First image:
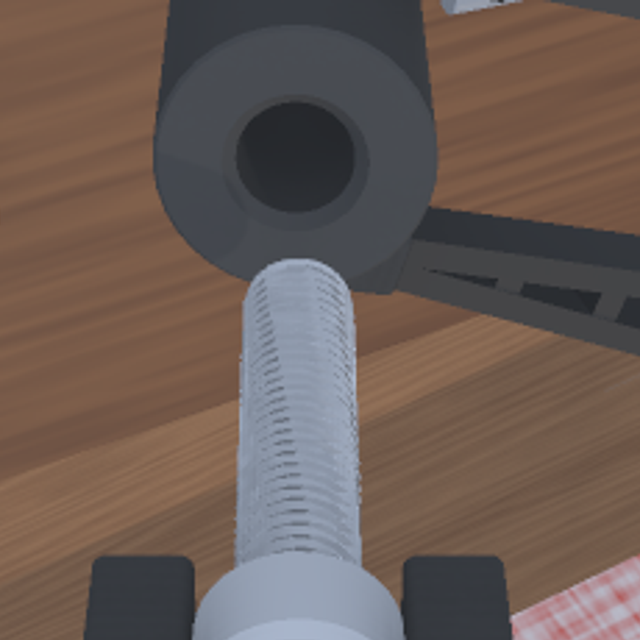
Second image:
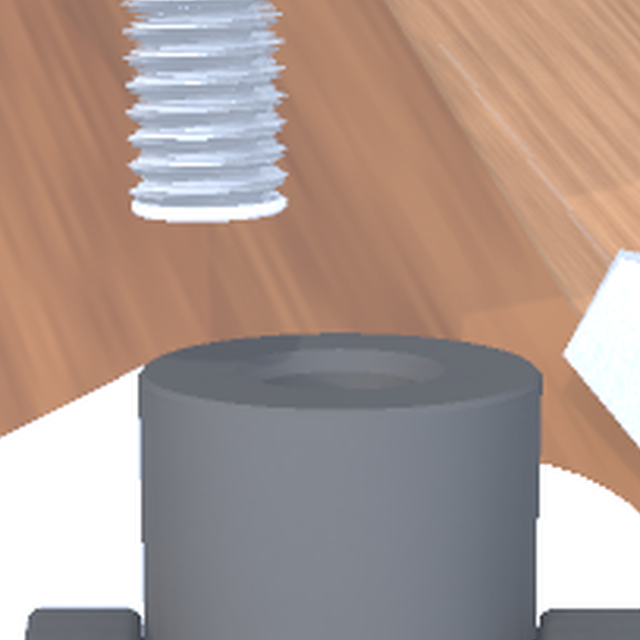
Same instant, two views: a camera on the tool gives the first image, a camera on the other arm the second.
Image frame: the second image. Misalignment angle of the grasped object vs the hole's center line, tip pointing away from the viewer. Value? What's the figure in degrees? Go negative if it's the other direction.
0

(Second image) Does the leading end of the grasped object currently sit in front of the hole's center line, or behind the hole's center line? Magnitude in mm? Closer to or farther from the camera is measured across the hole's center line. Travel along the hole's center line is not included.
2.7 mm in front

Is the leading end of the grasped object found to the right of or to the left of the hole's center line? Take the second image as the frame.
Left

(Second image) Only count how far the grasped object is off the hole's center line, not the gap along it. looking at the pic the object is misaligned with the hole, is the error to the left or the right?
to the left
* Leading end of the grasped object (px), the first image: [298, 304]
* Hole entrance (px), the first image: [295, 164]
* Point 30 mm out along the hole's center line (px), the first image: [295, 326]
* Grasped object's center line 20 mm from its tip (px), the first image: [298, 425]
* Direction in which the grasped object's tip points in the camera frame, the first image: [-0.01, -0.63, 0.78]
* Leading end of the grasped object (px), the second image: [209, 210]
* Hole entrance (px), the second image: [340, 368]
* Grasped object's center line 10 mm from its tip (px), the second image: [203, 45]
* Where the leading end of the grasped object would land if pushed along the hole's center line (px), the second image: [212, 377]
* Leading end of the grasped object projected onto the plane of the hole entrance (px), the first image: [298, 249]

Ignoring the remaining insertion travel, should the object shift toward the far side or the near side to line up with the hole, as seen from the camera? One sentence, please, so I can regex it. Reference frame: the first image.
It should shift toward the near side.

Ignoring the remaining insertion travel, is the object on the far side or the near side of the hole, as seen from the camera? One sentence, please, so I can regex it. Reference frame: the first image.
It is on the far side.
